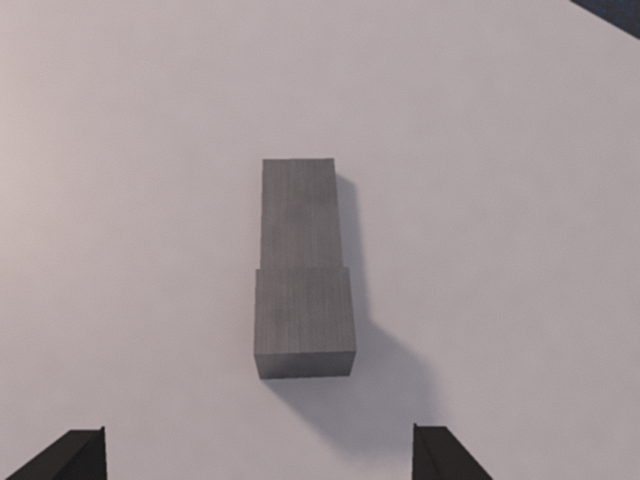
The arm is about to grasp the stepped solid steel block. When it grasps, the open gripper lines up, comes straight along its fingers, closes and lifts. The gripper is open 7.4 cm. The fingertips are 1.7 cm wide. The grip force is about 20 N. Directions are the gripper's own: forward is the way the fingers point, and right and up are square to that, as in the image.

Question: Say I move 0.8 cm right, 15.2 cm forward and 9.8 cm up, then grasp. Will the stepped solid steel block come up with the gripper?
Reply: No

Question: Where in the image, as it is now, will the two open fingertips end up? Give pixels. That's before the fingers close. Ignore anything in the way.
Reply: (228, 120) and (368, 121)

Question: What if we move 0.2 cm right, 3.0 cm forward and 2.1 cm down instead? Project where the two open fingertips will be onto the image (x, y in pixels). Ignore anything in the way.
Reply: (156, 466) and (395, 463)

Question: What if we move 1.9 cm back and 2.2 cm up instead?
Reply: (63, 411) and (436, 408)
